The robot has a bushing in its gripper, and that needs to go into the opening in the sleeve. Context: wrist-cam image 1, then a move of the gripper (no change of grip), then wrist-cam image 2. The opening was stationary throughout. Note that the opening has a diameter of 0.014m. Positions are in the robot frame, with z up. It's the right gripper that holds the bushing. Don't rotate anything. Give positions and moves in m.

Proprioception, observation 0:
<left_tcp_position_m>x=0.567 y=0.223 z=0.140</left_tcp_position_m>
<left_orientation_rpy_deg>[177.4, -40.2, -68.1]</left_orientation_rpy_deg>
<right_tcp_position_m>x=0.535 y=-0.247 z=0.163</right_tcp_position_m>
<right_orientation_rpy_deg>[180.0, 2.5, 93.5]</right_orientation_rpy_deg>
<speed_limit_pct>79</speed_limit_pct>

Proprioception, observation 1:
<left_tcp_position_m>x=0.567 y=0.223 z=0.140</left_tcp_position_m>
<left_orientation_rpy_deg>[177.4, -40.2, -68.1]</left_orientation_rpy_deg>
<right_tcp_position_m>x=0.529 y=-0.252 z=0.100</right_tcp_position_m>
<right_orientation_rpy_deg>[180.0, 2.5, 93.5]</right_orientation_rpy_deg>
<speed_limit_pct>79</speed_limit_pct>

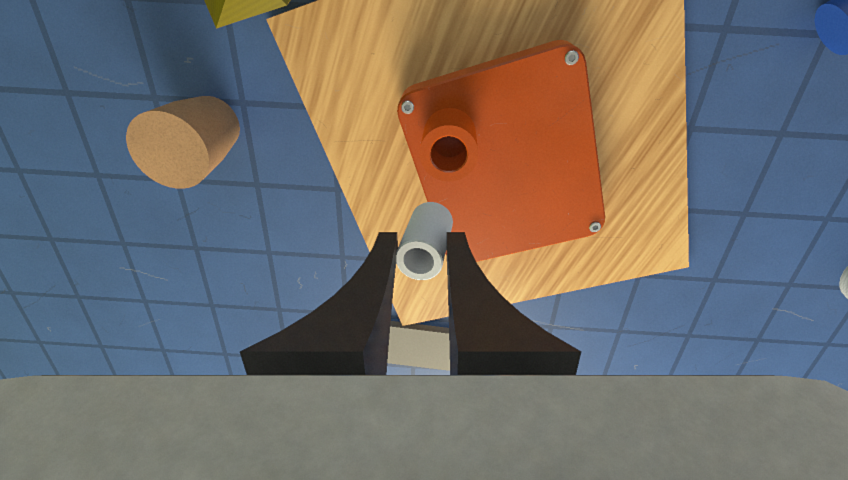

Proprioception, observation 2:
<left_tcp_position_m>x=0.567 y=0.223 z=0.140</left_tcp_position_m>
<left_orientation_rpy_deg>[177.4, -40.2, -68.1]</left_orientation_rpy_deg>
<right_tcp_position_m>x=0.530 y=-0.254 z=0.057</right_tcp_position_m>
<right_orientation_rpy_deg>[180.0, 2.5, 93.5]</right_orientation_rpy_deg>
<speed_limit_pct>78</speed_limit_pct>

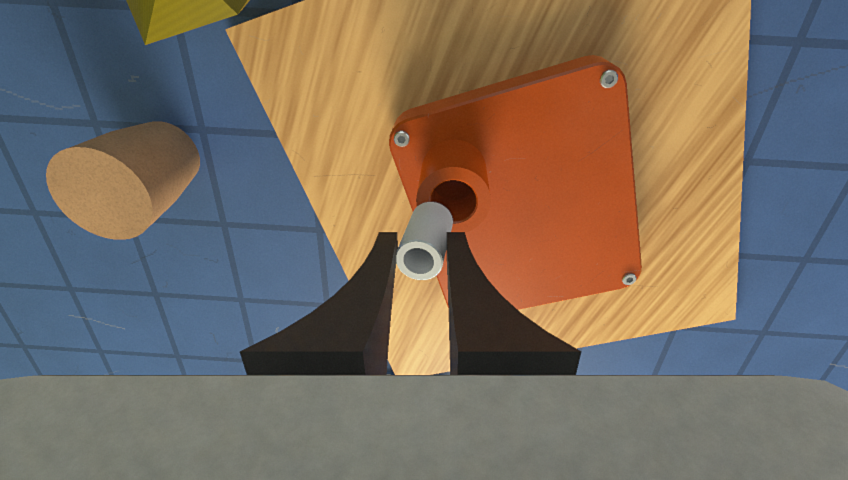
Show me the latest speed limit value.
78%
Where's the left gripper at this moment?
x=0.567 y=0.223 z=0.140
